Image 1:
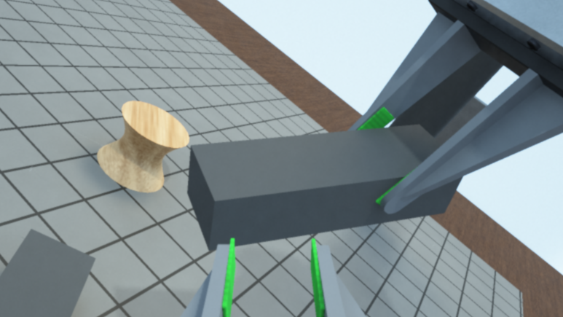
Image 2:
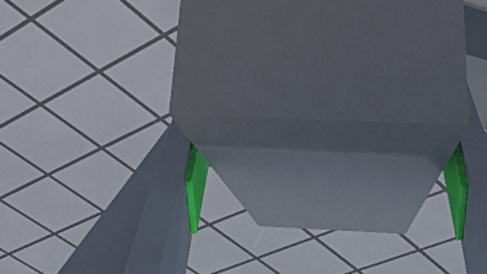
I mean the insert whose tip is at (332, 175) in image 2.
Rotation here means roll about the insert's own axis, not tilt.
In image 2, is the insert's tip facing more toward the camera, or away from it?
Away
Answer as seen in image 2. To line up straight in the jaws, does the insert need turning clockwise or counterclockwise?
Counterclockwise
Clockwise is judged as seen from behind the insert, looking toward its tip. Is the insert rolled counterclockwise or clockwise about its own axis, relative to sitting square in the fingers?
Clockwise
